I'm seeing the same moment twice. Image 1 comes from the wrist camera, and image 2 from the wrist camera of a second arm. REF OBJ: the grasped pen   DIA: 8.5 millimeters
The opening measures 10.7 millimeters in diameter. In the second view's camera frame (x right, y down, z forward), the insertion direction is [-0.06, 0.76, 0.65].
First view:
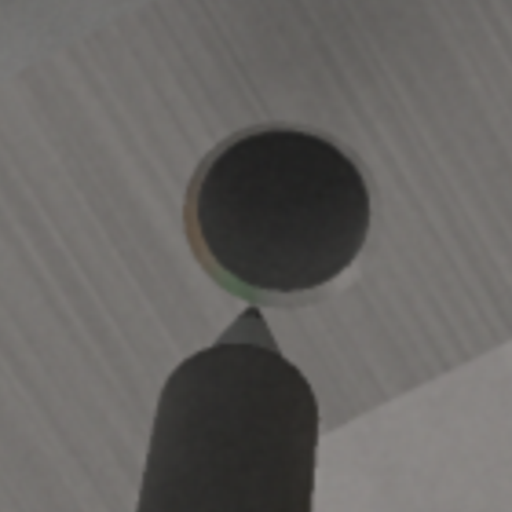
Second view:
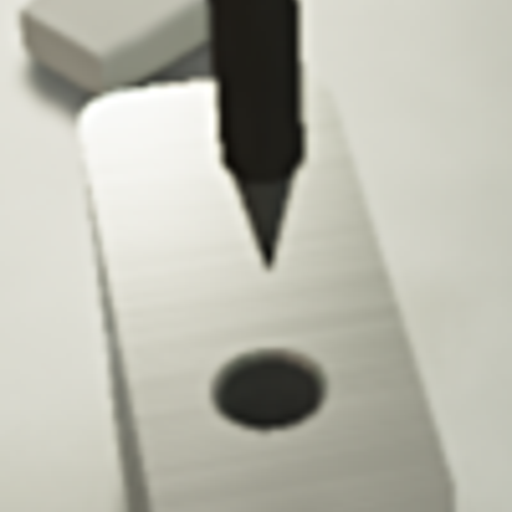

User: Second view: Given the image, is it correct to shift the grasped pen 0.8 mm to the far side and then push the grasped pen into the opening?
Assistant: No. That move goes the wrong way. Shift the grasped pen 0.8 mm to the near side. Then slide it straight in.
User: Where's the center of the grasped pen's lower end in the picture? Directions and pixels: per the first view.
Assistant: [252, 312]
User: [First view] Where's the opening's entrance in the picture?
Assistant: [283, 216]
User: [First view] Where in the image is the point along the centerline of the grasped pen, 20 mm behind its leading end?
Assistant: [231, 461]
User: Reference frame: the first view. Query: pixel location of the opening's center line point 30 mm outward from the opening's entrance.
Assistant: [255, 416]
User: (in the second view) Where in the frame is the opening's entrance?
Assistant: [269, 388]
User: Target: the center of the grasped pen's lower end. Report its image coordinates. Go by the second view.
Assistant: [268, 267]
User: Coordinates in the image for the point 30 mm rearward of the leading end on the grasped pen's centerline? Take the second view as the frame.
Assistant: [255, 28]
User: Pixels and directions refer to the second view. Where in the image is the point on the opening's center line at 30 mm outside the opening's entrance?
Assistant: [257, 167]
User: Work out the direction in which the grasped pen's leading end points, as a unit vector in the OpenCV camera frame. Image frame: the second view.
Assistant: [-0.05, 0.76, 0.65]
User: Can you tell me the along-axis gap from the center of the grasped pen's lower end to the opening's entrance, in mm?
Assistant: 16.2 mm
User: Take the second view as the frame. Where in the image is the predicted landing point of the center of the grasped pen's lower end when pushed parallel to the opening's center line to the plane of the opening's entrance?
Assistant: [274, 383]
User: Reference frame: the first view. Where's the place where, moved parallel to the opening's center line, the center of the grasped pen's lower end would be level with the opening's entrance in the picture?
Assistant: [267, 212]
